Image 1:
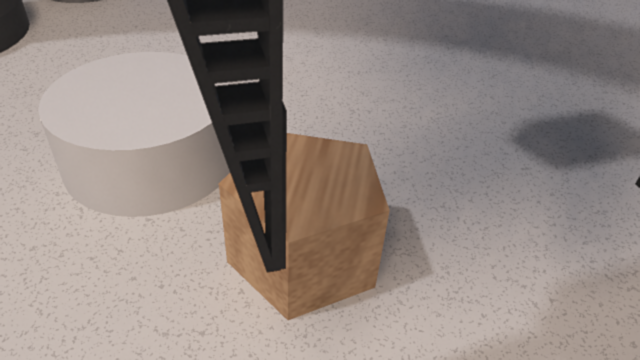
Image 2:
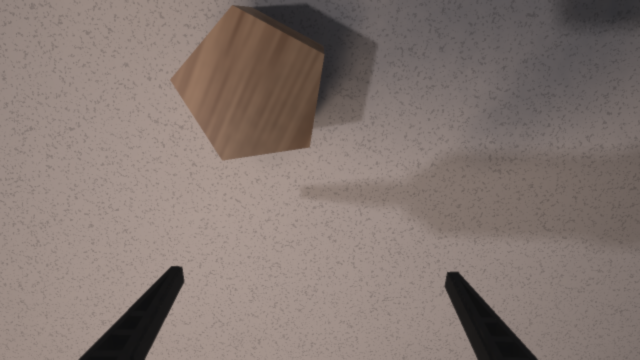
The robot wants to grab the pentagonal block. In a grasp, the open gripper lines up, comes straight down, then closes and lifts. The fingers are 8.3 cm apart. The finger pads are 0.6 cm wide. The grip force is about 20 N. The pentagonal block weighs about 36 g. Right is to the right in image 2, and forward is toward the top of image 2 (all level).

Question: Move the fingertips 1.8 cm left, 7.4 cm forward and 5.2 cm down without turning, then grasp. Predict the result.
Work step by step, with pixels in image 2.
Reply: Open fingertips: [152, 18] and [379, 24]
Their height above the table: 1.1 cm
Way in: clear.
The fingers overlap it by 2.4 cm from their tips.
They meet a corner or a slope.
That's too steep for friction to hold.
Answer: It slips out as the fingers close.

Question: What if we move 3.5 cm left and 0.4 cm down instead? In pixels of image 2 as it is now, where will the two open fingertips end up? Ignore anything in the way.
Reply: [79, 266] and [333, 271]

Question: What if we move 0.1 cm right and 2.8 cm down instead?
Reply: [210, 229] and [427, 233]

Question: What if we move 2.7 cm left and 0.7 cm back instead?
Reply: [103, 291] and [359, 296]

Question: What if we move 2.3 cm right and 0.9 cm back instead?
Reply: [259, 295] and [513, 300]

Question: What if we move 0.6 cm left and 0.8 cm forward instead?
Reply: [161, 253] and [429, 258]

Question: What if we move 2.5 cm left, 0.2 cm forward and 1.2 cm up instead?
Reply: [80, 295] and [370, 301]

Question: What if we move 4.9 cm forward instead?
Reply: [158, 123] and [468, 130]
